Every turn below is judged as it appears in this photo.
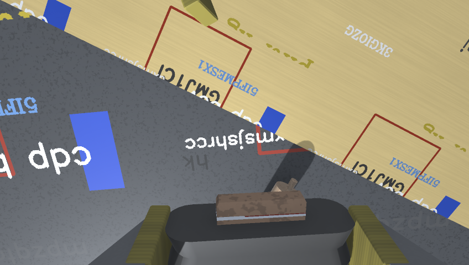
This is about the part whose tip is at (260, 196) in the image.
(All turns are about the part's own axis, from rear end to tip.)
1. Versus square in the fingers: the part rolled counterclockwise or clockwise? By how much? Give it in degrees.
5.7° counterclockwise

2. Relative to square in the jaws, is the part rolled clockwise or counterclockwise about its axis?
counterclockwise
